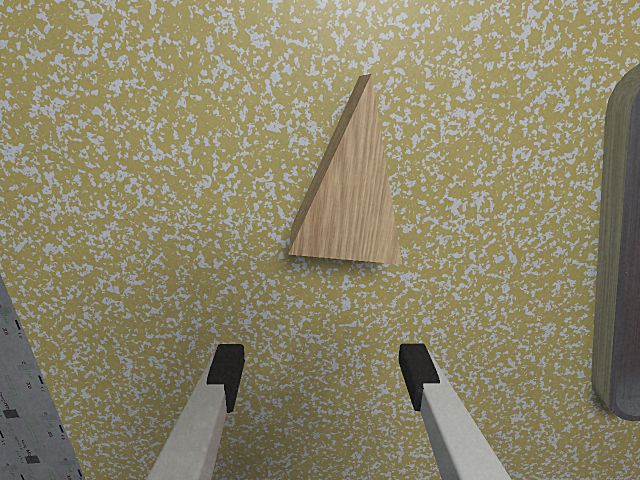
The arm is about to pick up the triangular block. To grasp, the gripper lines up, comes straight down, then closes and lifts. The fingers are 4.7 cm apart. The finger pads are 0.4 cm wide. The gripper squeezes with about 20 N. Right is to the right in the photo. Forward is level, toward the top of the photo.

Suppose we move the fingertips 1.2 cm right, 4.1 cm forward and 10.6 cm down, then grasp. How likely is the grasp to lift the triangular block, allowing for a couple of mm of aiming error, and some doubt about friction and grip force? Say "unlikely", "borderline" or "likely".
likely
